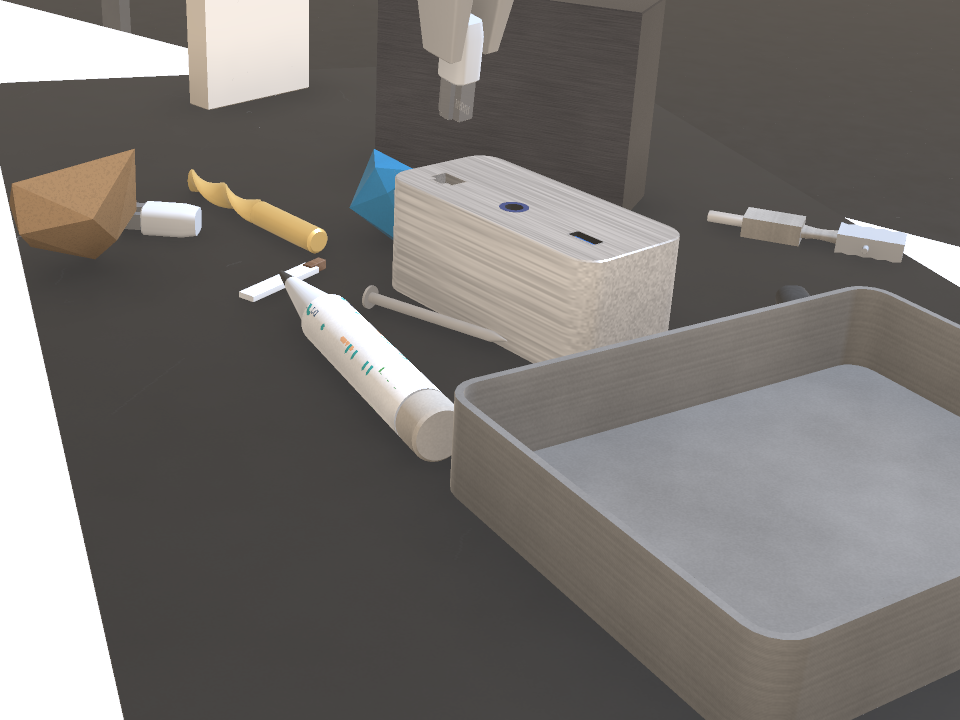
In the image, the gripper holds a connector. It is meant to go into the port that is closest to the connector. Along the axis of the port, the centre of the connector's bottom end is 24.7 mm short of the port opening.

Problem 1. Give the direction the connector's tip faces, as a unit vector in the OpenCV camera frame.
[-0.09, 0.81, 0.58]
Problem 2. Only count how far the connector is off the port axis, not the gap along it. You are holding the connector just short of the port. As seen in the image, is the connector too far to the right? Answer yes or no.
Yes
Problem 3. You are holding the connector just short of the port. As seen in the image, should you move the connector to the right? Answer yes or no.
No
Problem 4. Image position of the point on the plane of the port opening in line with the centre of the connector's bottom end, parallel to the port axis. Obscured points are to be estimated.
(452, 178)
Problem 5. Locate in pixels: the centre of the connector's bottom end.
(455, 114)
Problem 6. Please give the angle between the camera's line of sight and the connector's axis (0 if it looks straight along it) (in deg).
64°
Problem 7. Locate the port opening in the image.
(448, 179)
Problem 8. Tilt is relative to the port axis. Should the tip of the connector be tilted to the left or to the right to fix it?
The tip should be tilted to the right.
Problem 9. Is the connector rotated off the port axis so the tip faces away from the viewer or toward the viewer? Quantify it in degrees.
away, 10°
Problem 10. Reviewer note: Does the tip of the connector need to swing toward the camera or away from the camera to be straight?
The tip needs to swing 10° toward the camera.
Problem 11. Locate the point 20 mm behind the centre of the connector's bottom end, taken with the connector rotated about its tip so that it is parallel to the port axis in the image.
(457, 61)
